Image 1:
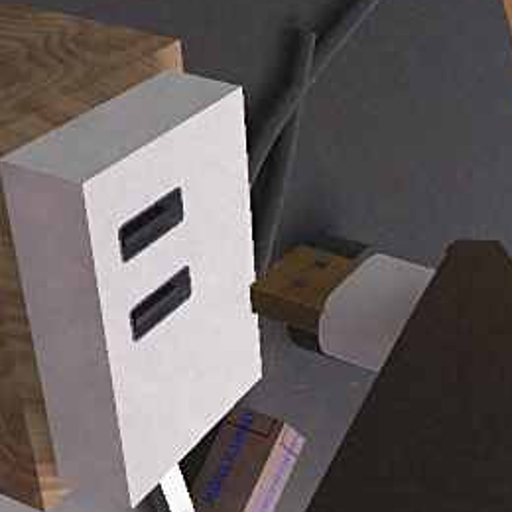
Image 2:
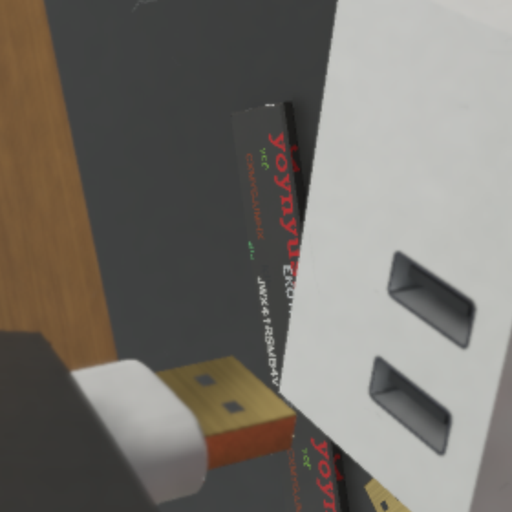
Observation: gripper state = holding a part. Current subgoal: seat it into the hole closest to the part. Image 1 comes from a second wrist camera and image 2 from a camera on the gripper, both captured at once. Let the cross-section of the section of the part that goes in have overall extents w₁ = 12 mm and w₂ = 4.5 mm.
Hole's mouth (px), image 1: (152, 223)
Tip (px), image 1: (275, 277)
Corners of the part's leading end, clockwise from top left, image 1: (248, 284), (298, 242), (299, 270), (249, 313)
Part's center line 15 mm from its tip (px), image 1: (370, 307)
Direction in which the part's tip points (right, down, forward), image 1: [-0.91, -0.23, 0.35]
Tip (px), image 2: (262, 400)
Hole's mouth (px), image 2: (408, 404)
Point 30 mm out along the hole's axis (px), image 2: (175, 460)
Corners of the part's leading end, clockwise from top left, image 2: (233, 354), (298, 413), (292, 449), (228, 388)
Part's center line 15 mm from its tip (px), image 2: (138, 430)
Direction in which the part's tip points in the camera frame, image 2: [0.91, -0.15, 0.39]
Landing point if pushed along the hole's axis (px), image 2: (406, 368)
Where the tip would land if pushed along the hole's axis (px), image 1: (161, 242)
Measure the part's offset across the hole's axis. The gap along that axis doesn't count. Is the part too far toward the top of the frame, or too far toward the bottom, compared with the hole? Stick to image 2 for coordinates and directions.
Too far toward the top
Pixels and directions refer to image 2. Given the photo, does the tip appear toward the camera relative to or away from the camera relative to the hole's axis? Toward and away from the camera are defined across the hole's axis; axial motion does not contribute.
Toward
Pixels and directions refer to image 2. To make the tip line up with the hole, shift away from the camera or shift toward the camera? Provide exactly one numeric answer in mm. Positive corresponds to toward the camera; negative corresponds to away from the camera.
-1.4
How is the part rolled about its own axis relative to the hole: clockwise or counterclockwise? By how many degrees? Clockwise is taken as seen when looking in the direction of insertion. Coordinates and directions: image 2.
Clockwise, 1°
